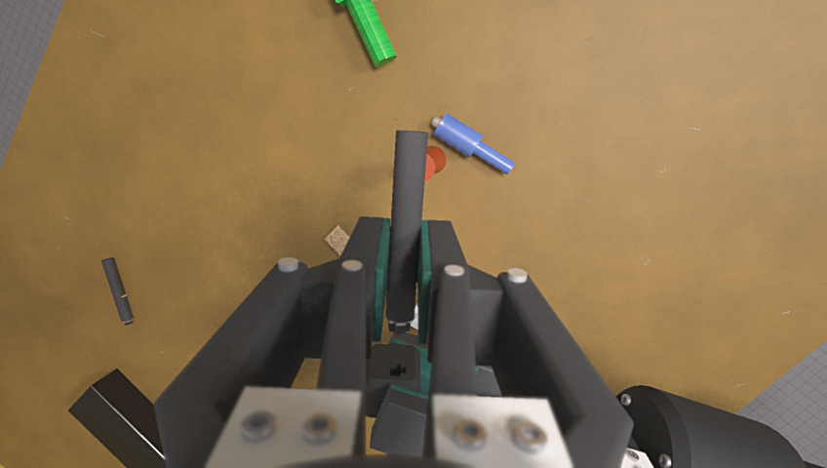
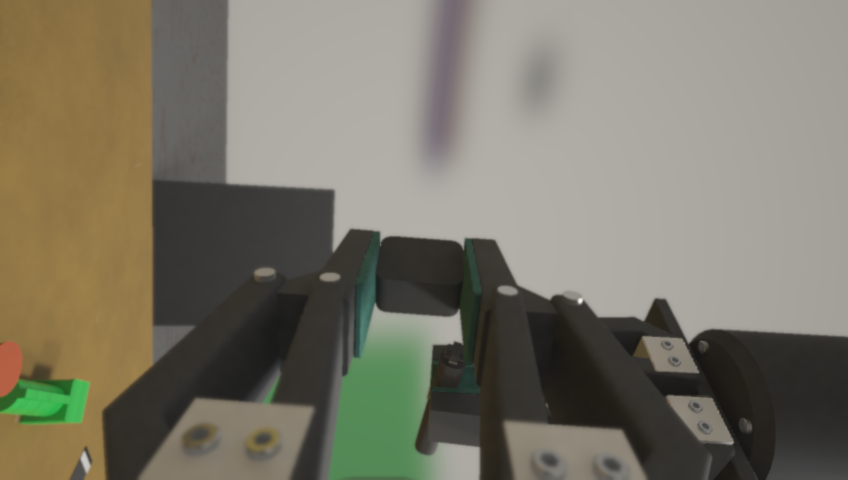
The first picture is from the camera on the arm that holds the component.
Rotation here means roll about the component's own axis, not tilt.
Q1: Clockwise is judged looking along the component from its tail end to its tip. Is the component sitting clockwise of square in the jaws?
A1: no
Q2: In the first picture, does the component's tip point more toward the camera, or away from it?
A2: away
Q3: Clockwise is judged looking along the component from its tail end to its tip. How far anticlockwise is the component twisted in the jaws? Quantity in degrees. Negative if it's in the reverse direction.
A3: 10
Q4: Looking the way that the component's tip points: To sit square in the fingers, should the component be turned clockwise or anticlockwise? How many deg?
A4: 10 degrees clockwise
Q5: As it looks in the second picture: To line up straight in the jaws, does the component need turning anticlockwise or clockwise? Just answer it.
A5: anticlockwise
